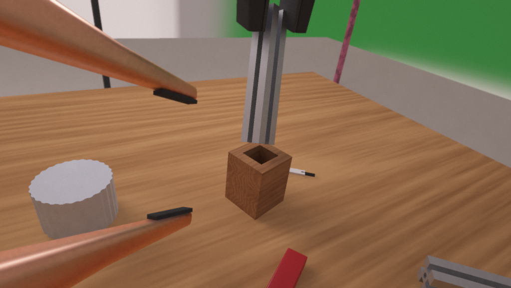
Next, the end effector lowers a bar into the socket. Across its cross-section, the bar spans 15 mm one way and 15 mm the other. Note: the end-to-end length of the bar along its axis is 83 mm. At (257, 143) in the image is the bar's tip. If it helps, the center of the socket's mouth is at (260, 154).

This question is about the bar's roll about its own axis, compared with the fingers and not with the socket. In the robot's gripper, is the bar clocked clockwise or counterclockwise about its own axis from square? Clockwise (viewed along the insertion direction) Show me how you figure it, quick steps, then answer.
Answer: Across its leading end, its midline runs from (248, 142) to (266, 144)
Square in the fingers, that would run from (253, 142) to (262, 143)
So it's rolled about 26° counterclockwise
Final answer: counterclockwise

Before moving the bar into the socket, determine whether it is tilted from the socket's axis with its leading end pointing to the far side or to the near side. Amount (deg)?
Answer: 31° to the near side
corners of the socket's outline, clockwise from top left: (242, 152), (259, 144), (278, 155), (261, 164)
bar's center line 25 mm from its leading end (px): (261, 103)
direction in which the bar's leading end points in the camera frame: [-0.11, 0.99, 0.00]
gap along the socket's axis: 6.5 mm
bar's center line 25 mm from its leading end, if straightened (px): (262, 106)
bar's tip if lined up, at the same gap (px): (261, 145)
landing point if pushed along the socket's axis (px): (256, 152)
